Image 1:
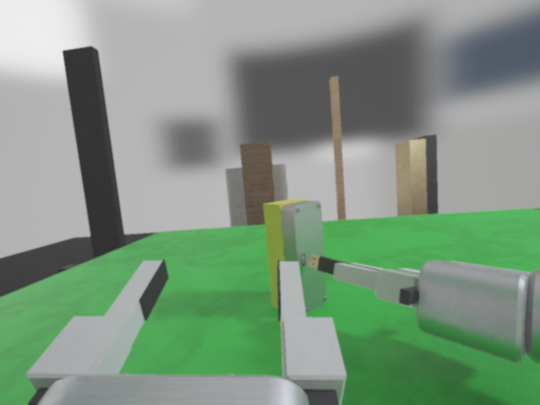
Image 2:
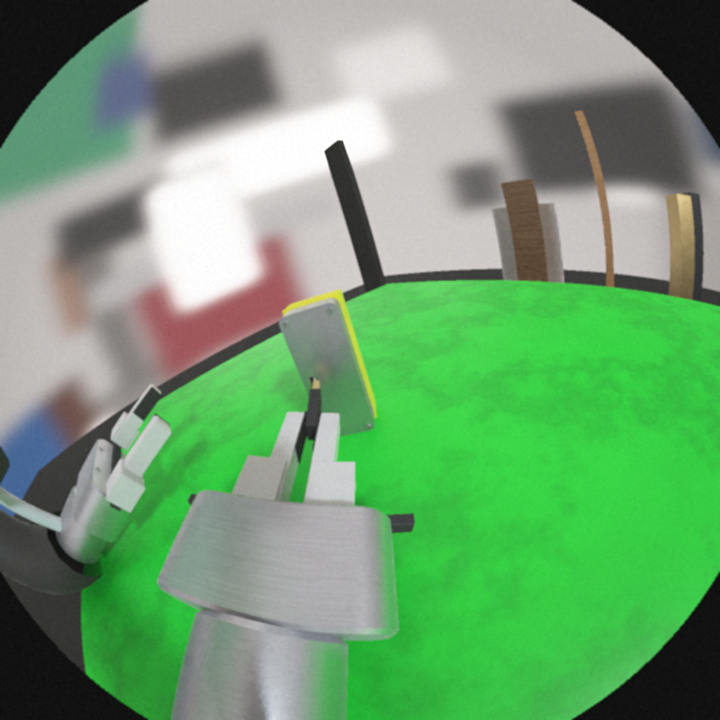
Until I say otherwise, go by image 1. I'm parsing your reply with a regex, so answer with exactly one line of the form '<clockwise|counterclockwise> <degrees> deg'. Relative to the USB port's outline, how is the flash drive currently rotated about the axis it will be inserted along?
clockwise 16 deg
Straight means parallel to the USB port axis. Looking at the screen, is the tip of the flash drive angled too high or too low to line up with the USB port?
Too high
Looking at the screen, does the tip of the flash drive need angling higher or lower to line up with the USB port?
Lower
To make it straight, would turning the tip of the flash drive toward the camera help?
No
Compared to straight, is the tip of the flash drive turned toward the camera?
Yes
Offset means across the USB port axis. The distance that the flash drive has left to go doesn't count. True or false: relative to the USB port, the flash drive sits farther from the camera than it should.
True
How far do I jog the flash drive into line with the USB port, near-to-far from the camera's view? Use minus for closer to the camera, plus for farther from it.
-2.6 mm
